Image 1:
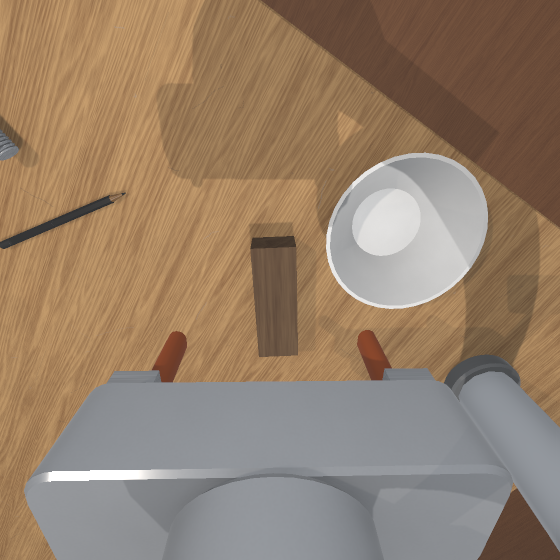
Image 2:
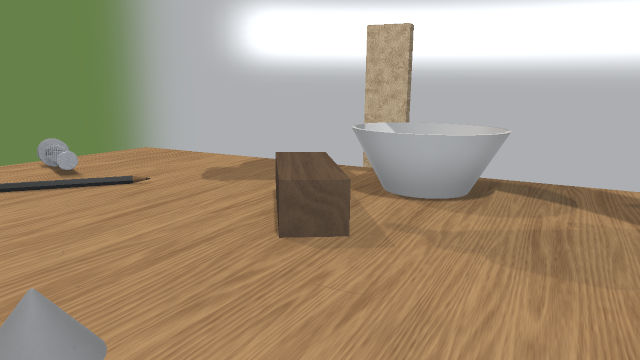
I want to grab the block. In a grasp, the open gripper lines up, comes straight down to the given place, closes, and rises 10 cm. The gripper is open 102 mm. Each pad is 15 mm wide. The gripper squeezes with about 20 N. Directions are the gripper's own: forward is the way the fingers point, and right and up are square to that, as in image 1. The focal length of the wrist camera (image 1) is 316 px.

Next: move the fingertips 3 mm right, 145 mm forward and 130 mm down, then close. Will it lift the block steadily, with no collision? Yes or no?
No

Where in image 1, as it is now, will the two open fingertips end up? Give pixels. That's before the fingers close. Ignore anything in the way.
(231, 360) and (317, 359)
